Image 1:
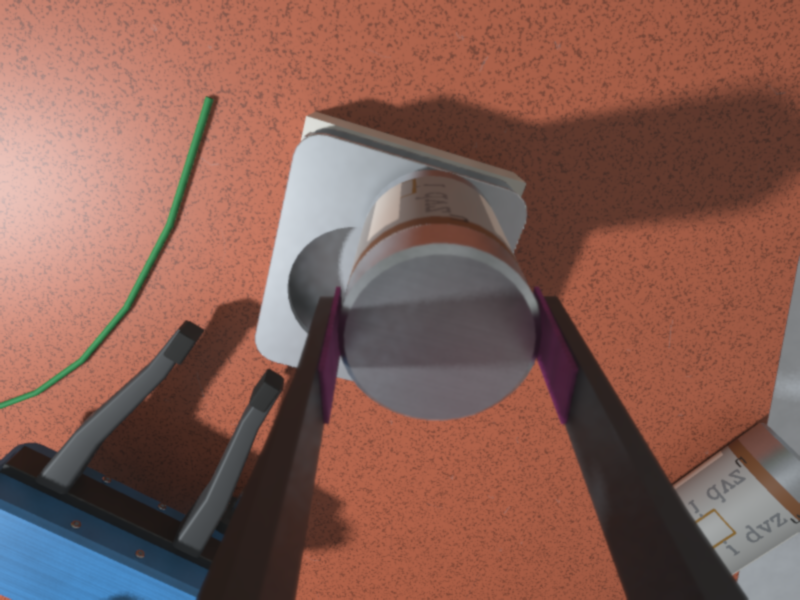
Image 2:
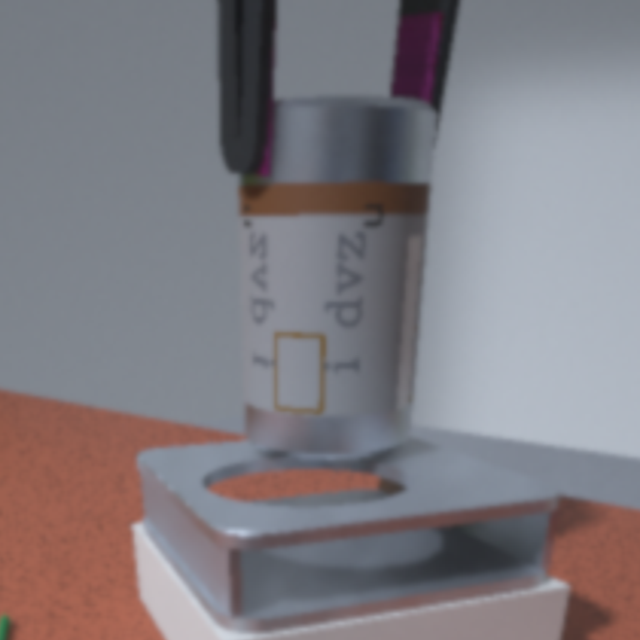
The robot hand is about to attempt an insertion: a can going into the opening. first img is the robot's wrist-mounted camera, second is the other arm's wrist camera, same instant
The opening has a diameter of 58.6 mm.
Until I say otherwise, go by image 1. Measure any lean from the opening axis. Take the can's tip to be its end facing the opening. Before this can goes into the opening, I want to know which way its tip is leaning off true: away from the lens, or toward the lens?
Toward the lens

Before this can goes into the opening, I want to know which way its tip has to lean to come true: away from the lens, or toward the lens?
Away from the lens

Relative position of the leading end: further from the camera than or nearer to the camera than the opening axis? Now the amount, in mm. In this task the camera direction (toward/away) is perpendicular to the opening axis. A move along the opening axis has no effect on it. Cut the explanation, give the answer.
27.6 mm nearer

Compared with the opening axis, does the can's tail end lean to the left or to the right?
Left

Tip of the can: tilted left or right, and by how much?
Right by 2°

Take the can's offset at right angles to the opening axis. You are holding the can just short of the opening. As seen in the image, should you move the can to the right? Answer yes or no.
No

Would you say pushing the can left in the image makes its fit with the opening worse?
No

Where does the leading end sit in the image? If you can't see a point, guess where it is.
[429, 234]

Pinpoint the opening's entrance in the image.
[356, 293]

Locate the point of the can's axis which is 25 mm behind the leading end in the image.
[431, 257]

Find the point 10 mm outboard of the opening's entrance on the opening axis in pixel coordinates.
[354, 303]

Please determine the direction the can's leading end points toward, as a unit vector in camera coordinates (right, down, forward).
[0.02, -0.44, 0.90]

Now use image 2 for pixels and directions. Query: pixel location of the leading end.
[327, 439]

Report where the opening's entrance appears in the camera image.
[306, 478]

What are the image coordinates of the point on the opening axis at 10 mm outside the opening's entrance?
[307, 441]

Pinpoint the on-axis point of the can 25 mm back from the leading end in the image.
[329, 355]

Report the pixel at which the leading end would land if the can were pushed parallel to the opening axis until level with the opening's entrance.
[326, 449]

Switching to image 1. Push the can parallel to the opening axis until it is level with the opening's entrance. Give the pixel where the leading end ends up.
[429, 232]

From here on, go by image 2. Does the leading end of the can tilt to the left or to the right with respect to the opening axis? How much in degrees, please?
0°

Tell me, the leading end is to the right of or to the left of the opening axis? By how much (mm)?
5.9 mm right

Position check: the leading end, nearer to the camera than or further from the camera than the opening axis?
Further

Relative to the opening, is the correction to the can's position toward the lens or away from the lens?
Toward the lens
